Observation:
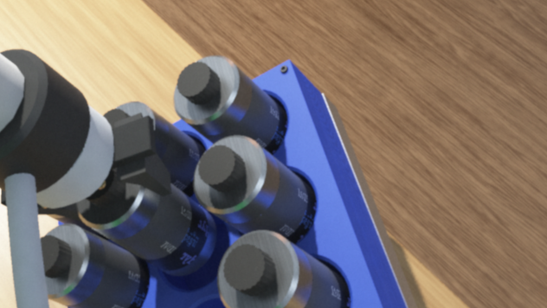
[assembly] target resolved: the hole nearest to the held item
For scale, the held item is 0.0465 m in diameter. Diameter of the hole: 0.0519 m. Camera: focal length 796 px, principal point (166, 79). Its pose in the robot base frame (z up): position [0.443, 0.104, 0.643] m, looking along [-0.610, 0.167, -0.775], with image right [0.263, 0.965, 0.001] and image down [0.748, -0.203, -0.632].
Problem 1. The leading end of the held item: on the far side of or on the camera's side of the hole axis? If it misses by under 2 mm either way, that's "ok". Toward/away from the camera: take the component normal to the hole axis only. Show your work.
Leading end at (185, 240), hole at (192, 248)
Gap along the axis ≈ 3.2 mm
Pushed straight in, it lands at (187, 242)
Its miss has a component of 6.9 px away from the camera
Scale that way ≈ 1.27 px/mm
Offset = 6.9 / 1.27 = 5.4 mm
Answer: far side
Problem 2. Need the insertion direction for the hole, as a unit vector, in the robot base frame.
[0.05, 0.56, -0.83]
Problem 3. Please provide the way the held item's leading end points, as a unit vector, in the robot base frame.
[0.04, 0.50, -0.87]
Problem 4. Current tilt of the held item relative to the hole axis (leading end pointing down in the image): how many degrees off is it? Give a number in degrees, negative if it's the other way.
3
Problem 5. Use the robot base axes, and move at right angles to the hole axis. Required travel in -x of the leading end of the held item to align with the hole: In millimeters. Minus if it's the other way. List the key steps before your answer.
Move down in the image ≈ 1.9 mm, along [0.61, -0.67, -0.42]
Move away from the camera ≈ -5.4 mm, along [-0.79, -0.49, -0.37]
x: 1.9 × 0.61 + -5.4 × -0.79 = 5.4 mm
Answer: -5.4
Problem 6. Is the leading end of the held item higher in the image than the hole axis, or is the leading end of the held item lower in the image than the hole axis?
higher
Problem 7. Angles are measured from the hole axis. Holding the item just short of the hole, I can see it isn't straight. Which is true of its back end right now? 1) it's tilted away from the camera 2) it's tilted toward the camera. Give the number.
2
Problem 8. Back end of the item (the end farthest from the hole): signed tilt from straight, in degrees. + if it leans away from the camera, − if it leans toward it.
-3°
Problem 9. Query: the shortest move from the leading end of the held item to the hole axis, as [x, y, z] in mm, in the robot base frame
[5.4, 1.4, 1.2]
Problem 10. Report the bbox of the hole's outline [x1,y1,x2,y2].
[158, 209, 227, 289]
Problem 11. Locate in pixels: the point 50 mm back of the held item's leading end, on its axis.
(145, 213)
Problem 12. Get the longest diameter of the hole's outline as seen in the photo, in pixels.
83 px
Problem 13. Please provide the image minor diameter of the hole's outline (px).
66 px
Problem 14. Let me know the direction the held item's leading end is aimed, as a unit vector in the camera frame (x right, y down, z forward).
[0.49, 0.47, 0.73]
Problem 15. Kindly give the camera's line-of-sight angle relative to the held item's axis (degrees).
35°
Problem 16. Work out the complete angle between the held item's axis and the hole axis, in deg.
4°
